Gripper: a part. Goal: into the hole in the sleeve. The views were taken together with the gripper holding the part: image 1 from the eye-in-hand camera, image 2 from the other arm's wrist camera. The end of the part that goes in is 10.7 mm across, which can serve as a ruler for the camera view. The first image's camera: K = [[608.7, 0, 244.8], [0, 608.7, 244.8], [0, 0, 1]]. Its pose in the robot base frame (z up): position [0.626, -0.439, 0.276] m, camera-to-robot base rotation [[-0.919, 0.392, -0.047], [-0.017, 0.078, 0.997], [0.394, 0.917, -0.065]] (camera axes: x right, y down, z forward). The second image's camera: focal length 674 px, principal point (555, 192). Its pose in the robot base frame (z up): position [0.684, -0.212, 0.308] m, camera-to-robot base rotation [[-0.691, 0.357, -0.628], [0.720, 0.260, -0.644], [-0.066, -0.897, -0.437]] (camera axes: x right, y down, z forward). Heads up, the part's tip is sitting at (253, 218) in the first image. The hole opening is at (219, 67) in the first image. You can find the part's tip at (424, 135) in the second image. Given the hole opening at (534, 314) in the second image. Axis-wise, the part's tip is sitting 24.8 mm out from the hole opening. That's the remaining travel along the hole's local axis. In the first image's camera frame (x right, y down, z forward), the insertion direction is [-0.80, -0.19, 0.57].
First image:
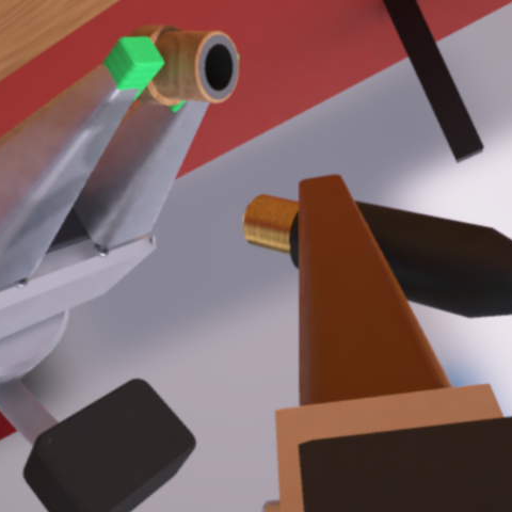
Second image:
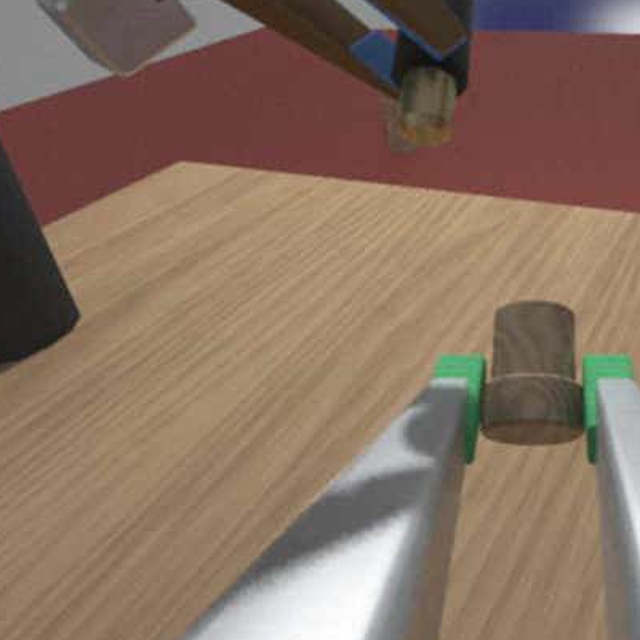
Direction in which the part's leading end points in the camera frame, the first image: [-0.80, -0.22, 0.57]
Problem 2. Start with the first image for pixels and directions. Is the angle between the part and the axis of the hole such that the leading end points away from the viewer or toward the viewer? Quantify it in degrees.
0°
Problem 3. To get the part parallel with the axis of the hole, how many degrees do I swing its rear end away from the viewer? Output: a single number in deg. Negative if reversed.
0
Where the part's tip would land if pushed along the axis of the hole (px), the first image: (165, 200)
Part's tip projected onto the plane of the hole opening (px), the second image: (408, 252)
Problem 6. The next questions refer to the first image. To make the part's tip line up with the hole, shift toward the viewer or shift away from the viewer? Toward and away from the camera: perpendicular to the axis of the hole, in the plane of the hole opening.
Away
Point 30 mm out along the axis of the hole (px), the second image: (536, 191)
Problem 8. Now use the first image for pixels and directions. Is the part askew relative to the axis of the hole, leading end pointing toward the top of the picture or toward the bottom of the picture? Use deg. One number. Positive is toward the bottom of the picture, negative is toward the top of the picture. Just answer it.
-2
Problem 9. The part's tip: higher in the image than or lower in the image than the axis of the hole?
Lower
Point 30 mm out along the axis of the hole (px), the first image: (329, 71)
